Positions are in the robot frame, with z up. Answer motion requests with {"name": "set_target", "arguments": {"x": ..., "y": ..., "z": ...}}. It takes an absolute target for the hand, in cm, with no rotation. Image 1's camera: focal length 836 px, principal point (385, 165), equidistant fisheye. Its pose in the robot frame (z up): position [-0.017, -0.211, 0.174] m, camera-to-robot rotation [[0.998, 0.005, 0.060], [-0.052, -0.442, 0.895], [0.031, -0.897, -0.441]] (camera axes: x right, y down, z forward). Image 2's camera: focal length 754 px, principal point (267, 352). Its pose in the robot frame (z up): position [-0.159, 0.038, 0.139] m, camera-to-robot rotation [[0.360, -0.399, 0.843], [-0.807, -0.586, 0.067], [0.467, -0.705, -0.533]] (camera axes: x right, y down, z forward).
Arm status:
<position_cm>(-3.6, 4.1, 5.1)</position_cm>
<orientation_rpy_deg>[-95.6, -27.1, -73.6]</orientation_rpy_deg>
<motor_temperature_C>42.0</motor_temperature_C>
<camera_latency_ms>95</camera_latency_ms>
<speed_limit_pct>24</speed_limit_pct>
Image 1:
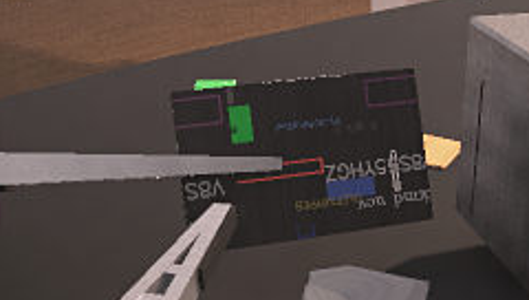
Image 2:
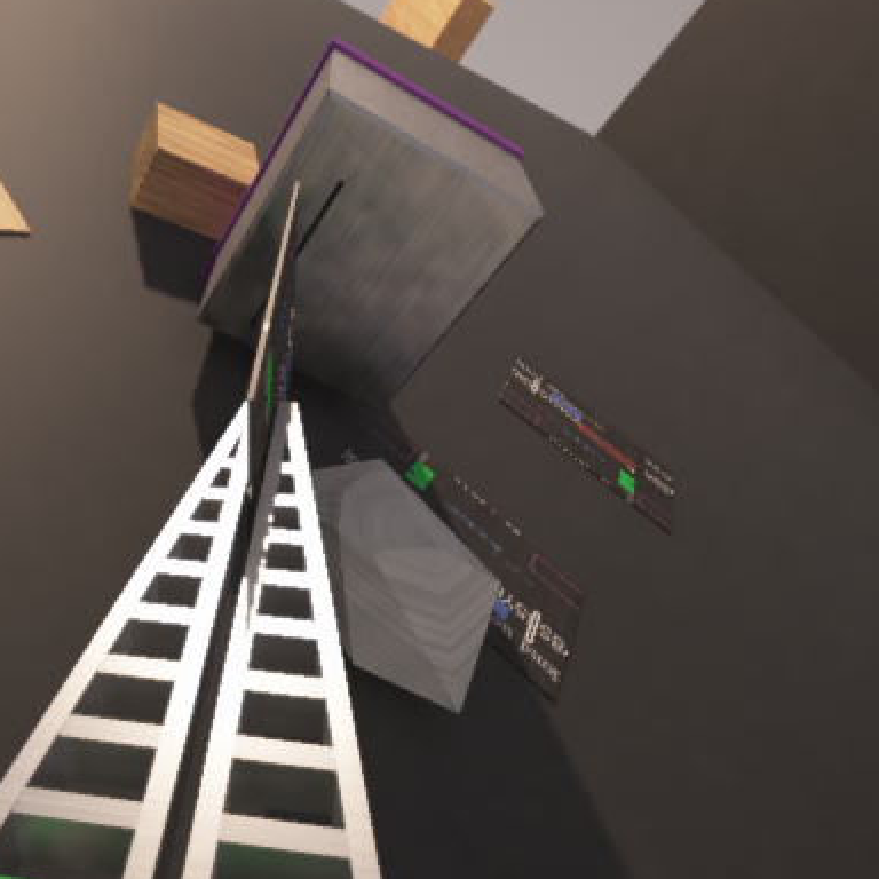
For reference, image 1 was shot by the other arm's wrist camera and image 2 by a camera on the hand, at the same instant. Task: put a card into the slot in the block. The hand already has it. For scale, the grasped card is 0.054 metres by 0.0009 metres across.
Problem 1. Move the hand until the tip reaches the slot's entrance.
{"name": "set_target", "arguments": {"x": -1.6, "y": 4.7, "z": 4.6}}
